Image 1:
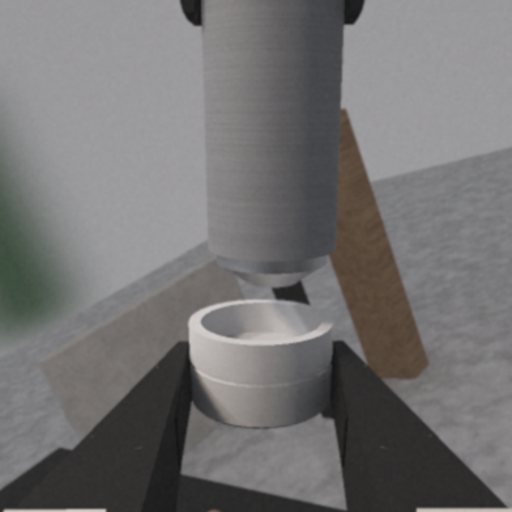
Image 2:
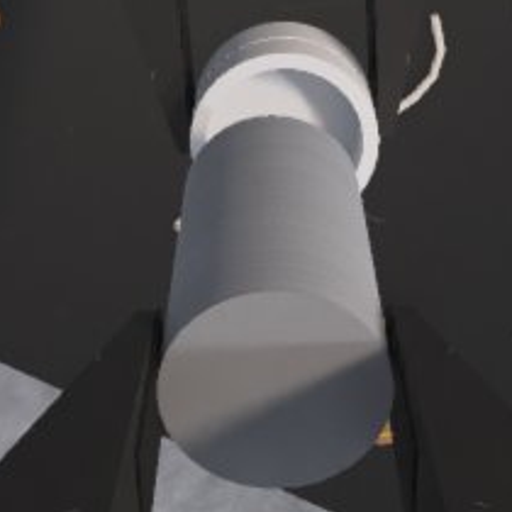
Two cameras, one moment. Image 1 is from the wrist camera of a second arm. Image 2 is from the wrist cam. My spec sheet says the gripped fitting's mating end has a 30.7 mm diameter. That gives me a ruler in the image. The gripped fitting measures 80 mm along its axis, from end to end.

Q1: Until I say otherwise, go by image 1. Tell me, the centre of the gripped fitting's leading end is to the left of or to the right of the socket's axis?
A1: right

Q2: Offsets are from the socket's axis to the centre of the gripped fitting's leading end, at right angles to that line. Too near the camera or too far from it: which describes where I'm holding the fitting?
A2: Too far from it.

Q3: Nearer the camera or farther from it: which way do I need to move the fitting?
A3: Nearer the camera.
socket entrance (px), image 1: (261, 319)
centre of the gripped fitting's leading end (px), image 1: (271, 280)
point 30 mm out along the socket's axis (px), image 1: (260, 212)
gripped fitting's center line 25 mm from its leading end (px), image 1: (272, 190)
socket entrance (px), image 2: (284, 144)
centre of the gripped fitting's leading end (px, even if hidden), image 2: (271, 178)
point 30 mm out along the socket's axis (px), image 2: (287, 202)
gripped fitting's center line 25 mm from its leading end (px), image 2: (272, 231)
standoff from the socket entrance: 10.5 mm
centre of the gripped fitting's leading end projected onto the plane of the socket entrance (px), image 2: (271, 158)
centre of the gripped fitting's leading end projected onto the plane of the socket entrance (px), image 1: (271, 316)

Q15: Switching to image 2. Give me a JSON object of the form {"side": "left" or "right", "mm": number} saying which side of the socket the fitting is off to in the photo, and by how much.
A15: {"side": "left", "mm": 2.9}

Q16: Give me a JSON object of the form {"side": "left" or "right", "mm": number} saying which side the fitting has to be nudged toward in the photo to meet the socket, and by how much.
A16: {"side": "right", "mm": 2.9}
